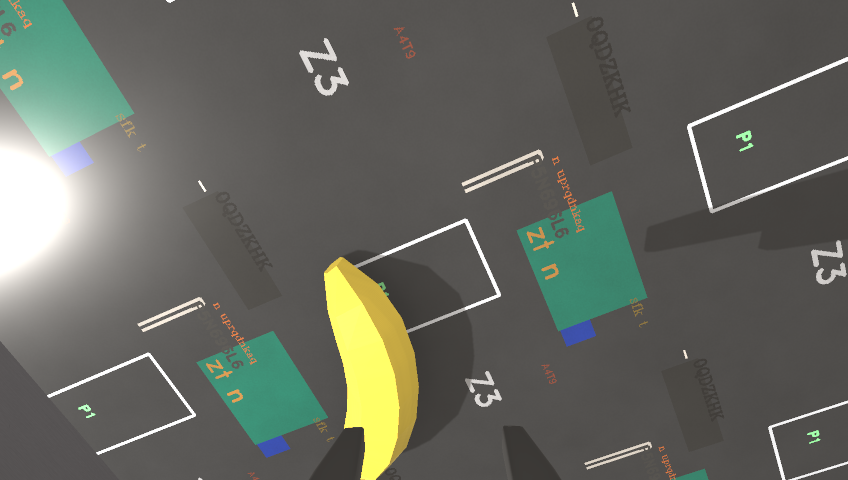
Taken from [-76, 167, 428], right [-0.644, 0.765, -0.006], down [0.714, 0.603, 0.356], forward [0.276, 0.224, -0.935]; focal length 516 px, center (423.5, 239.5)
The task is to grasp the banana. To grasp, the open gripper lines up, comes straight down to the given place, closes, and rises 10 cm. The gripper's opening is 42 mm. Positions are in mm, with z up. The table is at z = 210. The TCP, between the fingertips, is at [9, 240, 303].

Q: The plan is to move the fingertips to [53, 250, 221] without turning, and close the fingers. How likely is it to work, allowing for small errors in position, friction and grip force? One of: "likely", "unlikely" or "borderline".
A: likely

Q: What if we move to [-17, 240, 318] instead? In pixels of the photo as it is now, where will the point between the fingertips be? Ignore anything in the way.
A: [496, 420]

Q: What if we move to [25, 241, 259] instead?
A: [406, 384]
